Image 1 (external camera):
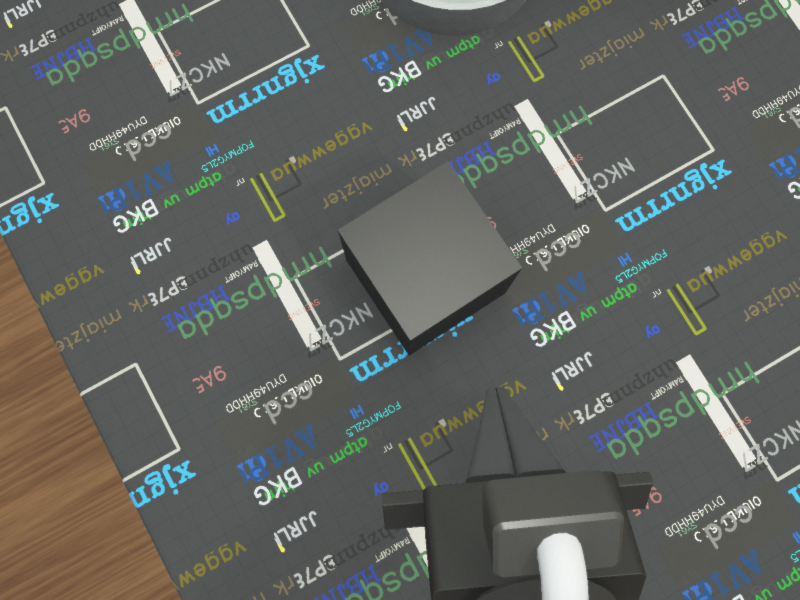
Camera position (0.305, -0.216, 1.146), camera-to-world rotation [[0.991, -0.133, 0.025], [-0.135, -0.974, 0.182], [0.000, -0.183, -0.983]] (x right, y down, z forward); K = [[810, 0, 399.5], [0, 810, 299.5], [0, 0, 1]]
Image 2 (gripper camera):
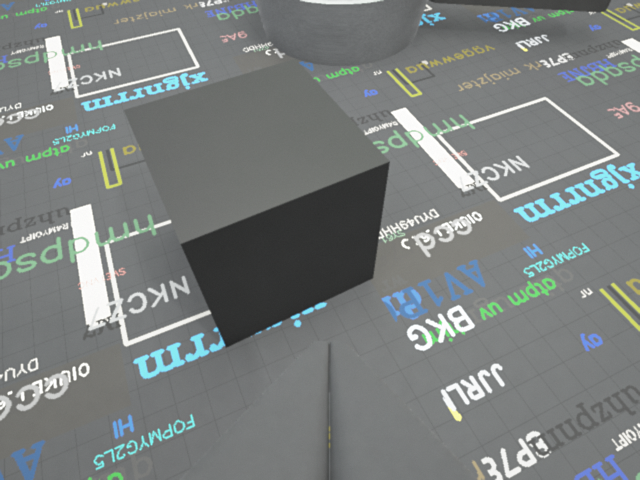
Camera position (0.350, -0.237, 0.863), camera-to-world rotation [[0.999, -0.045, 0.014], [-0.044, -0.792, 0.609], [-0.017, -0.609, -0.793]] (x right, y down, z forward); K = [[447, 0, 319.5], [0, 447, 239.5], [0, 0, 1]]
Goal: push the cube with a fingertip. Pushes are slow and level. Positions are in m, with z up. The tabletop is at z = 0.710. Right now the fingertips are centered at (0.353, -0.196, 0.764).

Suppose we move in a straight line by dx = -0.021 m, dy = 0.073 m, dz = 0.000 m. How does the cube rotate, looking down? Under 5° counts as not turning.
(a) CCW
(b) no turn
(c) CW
b

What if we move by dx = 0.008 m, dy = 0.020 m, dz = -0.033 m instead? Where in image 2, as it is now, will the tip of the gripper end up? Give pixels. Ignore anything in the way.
(350, 339)

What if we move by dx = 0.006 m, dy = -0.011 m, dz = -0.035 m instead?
(354, 447)

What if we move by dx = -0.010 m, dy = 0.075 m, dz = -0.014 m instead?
(290, 175)

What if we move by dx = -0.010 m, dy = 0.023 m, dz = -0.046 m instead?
(296, 351)

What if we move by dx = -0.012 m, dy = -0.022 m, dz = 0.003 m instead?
(272, 465)

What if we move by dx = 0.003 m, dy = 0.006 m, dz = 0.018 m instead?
(341, 296)

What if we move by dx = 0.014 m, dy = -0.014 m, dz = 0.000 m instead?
(397, 418)
